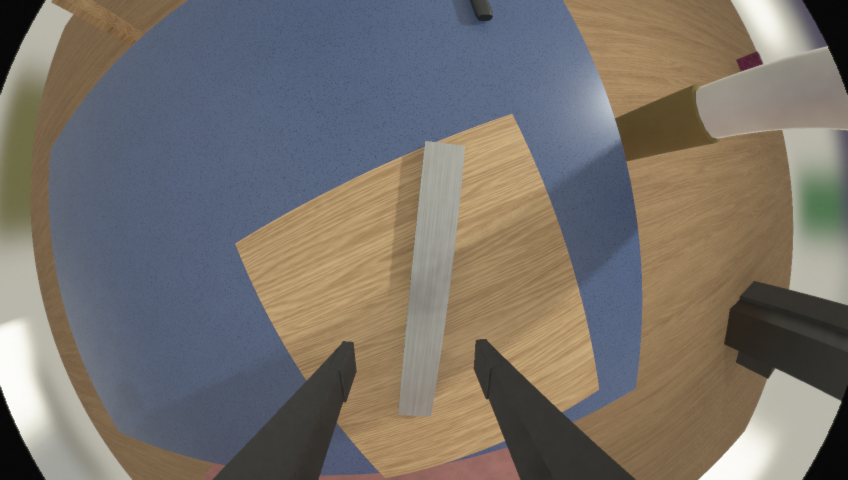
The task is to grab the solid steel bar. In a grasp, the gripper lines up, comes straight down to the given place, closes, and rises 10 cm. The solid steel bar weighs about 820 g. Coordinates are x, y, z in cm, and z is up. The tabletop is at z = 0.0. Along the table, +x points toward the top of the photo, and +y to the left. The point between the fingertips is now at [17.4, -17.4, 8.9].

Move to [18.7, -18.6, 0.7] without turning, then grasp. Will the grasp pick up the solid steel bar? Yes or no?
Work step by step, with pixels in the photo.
Open fingertips: [386, 295] and [468, 294]
Their height above the table: 0.7 cm
Way in: clear.
The fingers overlap it by 0.6 cm from their tips.
Width at the pads: 3.4 cm
Once gripped, the pads press on it about 5° from head-on.
Weight: about 820 g
Center of mass: [428, 295], 0.1 cm horizontally from the middle of where it's gripped
The pads can hold that.
Answer: Yes
